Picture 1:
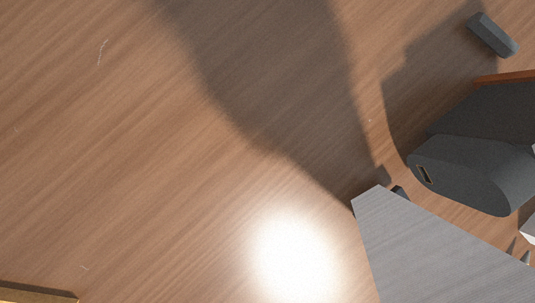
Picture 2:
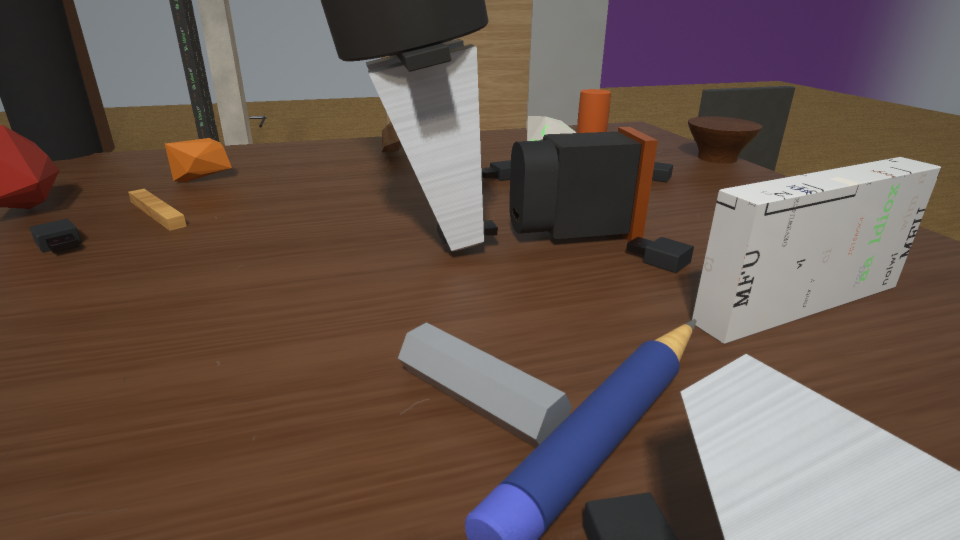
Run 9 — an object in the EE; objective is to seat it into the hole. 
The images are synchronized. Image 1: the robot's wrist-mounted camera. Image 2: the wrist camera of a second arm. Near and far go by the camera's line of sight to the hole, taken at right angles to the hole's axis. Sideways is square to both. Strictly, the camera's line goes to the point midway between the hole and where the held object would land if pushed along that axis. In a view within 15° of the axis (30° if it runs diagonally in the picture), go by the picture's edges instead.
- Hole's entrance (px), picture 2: (515, 214)
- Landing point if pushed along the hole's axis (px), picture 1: (421, 179)

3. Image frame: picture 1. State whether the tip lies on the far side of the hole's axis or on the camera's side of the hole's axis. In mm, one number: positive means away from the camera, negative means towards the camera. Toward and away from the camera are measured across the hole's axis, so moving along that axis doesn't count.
7.1
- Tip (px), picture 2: (494, 227)
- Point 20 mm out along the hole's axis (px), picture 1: (396, 196)
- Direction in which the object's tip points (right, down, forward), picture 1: [0.77, -0.64, 0.08]

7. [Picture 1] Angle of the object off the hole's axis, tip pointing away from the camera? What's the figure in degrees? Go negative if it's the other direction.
1
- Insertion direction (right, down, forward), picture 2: [0.98, -0.08, 0.19]
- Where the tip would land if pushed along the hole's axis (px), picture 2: (518, 225)
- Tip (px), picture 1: (403, 193)
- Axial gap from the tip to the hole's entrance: 13.2 mm
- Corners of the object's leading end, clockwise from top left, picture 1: (395, 184), (401, 186), (411, 201), (405, 199)
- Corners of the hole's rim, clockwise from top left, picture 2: (513, 206), (518, 214), (518, 222), (512, 214)
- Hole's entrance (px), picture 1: (424, 174)
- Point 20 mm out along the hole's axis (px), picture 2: (480, 216)
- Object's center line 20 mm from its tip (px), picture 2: (459, 228)

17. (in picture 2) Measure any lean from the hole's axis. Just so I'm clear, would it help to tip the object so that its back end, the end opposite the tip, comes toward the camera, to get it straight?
No

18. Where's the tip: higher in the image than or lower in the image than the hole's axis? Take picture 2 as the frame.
Lower

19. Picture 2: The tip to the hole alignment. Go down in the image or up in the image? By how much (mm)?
6.4 mm up
